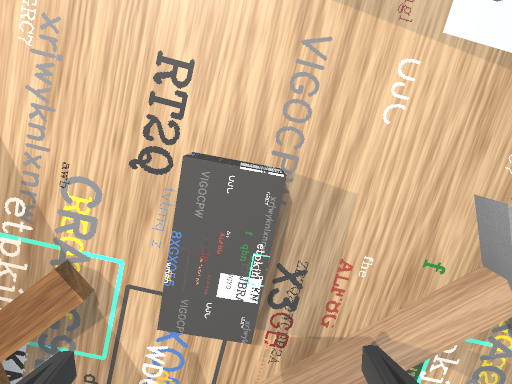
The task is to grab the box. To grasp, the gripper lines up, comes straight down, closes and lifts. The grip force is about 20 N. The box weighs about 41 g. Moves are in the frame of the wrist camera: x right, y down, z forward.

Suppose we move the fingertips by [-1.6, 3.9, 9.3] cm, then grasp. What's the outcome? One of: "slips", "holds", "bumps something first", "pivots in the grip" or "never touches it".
never touches it
